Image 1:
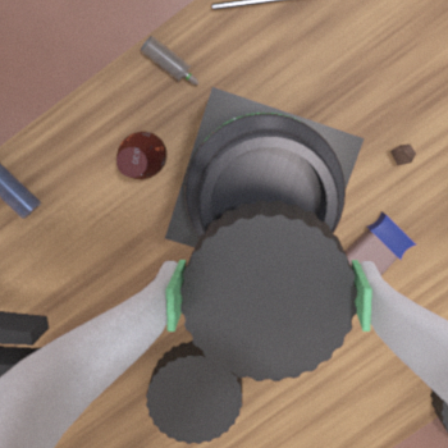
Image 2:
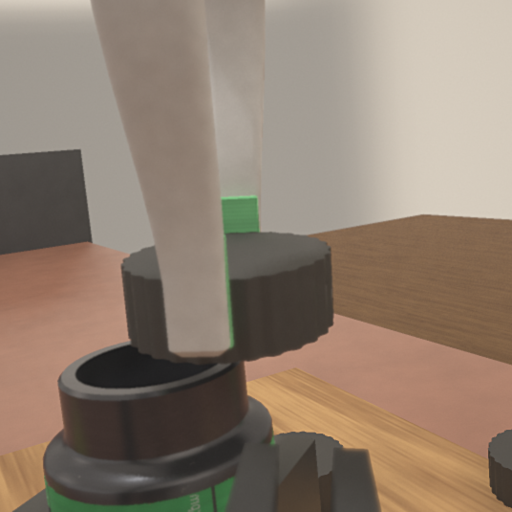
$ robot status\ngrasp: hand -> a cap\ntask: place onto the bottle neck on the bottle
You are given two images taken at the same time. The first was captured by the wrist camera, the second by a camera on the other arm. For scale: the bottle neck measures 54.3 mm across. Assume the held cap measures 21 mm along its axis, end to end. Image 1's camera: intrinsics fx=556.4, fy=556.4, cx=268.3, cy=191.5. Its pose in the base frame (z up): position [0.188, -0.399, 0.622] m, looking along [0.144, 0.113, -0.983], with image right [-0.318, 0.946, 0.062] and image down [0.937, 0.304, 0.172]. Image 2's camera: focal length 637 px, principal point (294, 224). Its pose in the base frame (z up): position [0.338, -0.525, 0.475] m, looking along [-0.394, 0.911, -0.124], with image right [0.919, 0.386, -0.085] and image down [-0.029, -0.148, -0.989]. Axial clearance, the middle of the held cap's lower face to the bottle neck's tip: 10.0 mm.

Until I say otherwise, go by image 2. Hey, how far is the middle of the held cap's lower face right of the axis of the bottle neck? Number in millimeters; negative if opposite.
24.3

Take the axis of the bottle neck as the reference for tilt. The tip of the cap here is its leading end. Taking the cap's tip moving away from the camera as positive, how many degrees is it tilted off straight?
4°

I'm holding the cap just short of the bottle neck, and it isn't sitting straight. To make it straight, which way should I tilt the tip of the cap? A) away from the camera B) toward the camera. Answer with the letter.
B

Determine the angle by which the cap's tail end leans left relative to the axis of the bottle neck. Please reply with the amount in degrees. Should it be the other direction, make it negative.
-1

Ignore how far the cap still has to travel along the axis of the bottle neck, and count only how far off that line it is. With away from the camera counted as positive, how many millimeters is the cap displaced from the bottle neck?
-7.4 mm

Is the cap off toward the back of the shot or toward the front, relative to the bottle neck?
Toward the front
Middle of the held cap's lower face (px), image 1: (268, 278)
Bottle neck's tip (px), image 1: (269, 205)
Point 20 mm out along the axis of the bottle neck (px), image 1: (273, 216)
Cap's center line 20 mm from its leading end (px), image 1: (268, 299)
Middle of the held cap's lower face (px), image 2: (232, 323)
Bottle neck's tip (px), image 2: (152, 360)
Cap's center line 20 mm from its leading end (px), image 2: (227, 256)
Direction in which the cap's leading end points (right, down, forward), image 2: [0.05, 0.98, 0.19]
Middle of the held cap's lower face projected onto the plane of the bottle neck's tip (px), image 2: (236, 356)
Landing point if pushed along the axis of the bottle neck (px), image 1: (267, 269)

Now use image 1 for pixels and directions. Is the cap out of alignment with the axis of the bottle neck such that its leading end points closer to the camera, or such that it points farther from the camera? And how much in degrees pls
Closer, 1°
